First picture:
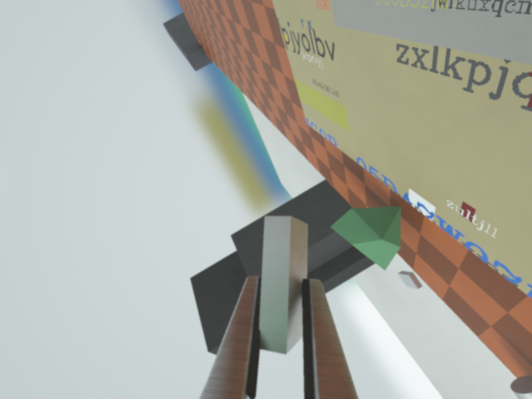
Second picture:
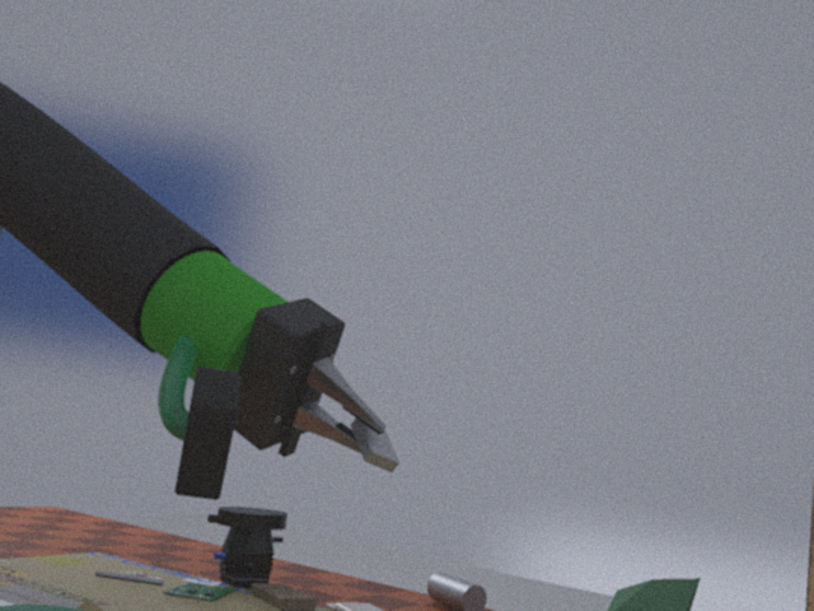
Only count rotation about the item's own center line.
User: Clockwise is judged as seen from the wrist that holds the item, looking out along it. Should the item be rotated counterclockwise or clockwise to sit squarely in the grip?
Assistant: clockwise
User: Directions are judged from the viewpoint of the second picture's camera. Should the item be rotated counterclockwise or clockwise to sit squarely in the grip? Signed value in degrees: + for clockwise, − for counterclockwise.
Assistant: -18
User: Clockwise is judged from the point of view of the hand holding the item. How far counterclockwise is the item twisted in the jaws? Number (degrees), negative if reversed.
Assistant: +18
